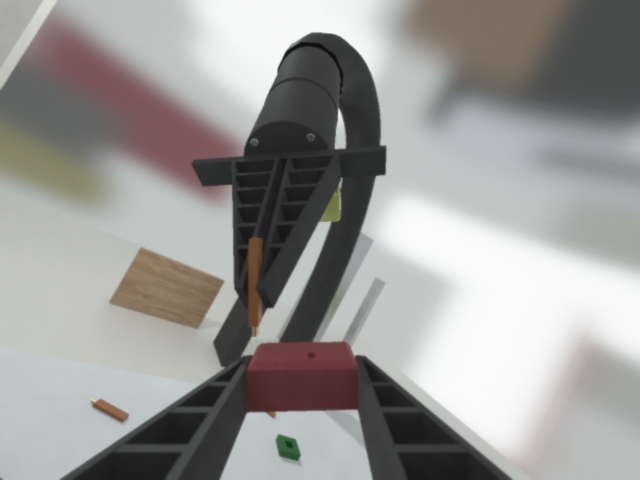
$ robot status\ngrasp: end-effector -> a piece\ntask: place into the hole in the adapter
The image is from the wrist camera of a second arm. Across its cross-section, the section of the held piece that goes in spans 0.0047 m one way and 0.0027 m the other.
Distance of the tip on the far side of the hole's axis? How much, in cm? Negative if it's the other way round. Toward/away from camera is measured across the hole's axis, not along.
2.32
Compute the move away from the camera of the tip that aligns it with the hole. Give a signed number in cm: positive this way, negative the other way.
-2.32
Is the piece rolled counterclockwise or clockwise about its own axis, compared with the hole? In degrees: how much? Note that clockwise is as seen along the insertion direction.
Unclear from this view: somewhere between 21.0 deg clockwise and 20.0 deg counterclockwise. I'd look again from closer, or from another side.
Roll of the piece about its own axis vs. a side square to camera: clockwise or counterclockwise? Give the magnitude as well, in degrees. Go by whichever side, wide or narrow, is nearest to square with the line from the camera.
Can't tell exactly from this view: probably between 31.0 deg clockwise and 10.0 deg counterclockwise. A closer look or another angle would help.
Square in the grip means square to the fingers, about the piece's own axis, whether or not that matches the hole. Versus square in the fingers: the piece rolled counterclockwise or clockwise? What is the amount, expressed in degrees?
Hard to tell from this view: somewhere between 1.0 deg clockwise and 39.0 deg counterclockwise. I'd look again from closer, or from another side.
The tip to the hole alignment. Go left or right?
Right
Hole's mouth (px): [311, 355]
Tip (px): [255, 335]
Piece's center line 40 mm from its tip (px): [255, 239]
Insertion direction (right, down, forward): [0.00, 1.00, 0.02]
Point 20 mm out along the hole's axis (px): [312, 298]
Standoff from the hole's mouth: 0.02 cm
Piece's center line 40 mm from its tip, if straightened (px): [255, 239]
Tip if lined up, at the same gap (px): [311, 354]
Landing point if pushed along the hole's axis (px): [255, 335]
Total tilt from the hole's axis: 0.5 deg
